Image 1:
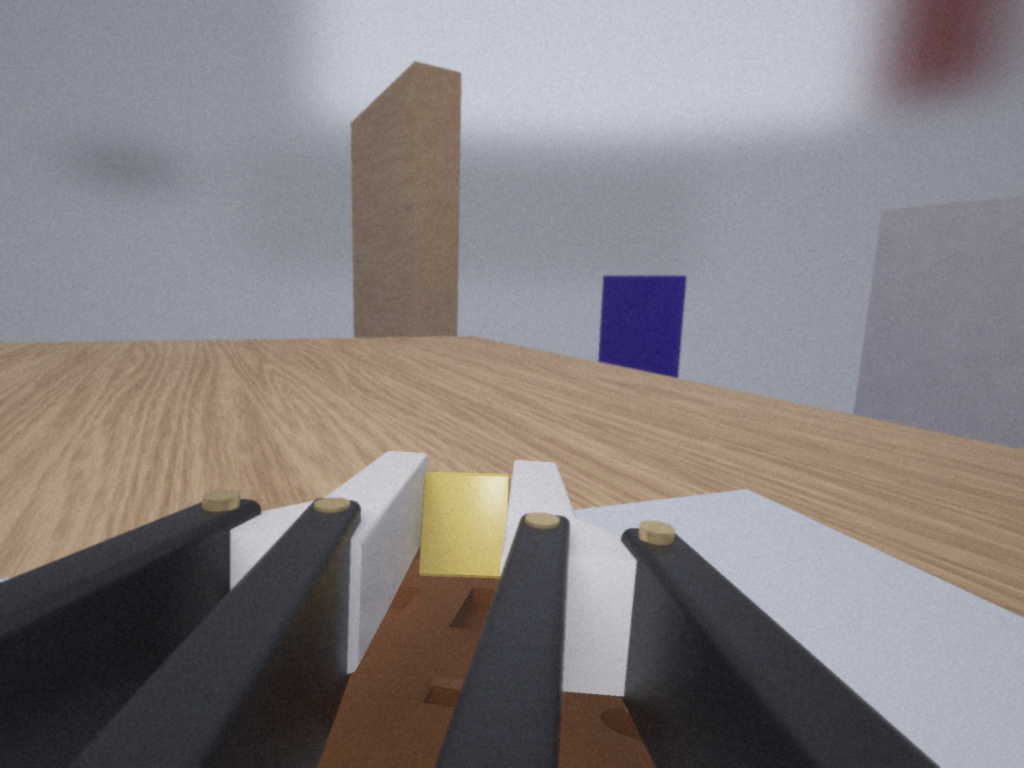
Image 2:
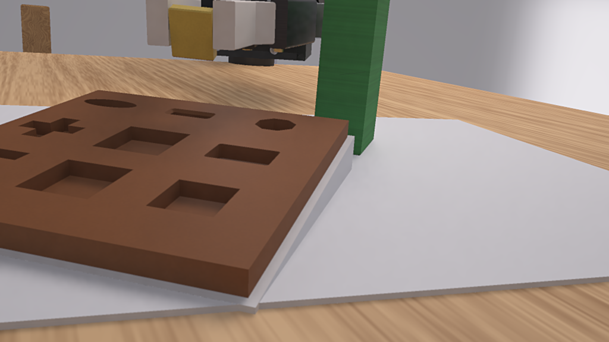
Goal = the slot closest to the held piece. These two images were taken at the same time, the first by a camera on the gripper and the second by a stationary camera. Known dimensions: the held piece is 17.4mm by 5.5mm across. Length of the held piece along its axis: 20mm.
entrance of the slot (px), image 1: (471,695)
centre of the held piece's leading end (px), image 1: (464,575)
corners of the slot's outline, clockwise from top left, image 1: (432,679), (519,693), (513,713), (422,698)
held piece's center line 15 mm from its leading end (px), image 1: (467,499)
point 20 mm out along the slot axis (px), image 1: (476,599)
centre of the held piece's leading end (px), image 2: (194,56)
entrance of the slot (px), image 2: (190,113)
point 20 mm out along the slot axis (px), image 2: (188,67)
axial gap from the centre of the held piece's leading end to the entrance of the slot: 24 mm
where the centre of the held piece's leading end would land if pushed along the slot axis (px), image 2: (195,114)
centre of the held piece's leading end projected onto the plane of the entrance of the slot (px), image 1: (458,693)
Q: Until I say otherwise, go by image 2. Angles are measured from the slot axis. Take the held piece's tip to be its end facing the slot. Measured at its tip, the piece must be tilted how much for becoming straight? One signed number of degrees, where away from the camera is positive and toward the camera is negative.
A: -13°
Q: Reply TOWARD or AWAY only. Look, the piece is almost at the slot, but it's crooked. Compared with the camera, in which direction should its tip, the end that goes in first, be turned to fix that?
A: TOWARD
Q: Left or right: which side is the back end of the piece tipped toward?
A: Left
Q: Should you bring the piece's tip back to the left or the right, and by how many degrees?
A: The left, 2°
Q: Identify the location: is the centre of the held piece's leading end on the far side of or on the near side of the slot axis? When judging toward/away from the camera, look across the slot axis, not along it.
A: near side
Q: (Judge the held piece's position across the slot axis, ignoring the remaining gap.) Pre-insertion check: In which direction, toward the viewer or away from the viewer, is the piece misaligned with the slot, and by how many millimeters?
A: Toward the viewer, 1 mm
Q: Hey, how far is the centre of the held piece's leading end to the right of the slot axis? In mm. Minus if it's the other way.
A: 2
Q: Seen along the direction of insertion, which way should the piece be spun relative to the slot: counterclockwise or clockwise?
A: It should be spun clockwise.
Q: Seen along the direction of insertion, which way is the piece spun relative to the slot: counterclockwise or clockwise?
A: It's spun counterclockwise.
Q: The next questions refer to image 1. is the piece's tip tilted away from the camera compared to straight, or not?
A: no
